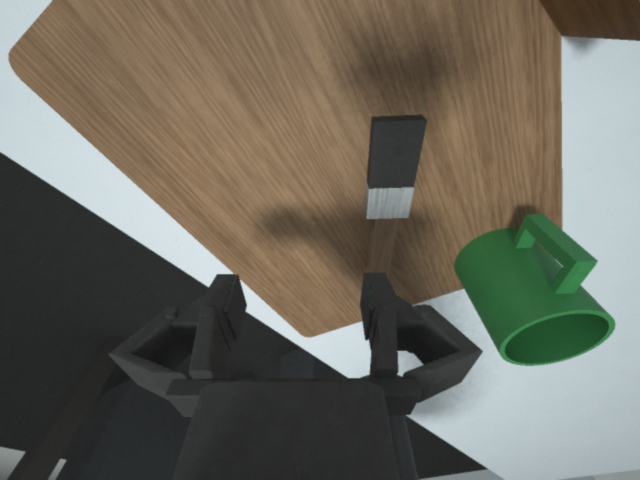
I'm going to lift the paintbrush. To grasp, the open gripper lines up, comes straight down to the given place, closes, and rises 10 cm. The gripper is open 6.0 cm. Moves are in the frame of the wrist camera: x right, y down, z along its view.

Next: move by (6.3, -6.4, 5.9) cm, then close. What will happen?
It's held firmly, and lifts cleanly.

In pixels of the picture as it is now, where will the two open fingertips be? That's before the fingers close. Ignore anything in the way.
(352, 186) and (435, 185)

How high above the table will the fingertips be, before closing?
0.8 cm

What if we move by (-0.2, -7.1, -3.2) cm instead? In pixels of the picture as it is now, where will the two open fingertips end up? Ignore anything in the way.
(214, 124) and (368, 122)

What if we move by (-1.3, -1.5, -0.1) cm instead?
(216, 260) and (336, 259)

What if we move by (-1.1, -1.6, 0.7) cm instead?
(225, 258) and (338, 257)

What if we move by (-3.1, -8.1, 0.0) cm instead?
(181, 130) and (299, 128)

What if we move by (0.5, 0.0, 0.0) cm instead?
(252, 290) and (371, 289)

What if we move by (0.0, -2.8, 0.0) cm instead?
(243, 234) and (361, 232)

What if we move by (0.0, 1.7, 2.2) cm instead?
(253, 311) and (355, 310)

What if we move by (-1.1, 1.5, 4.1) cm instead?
(243, 301) and (334, 300)
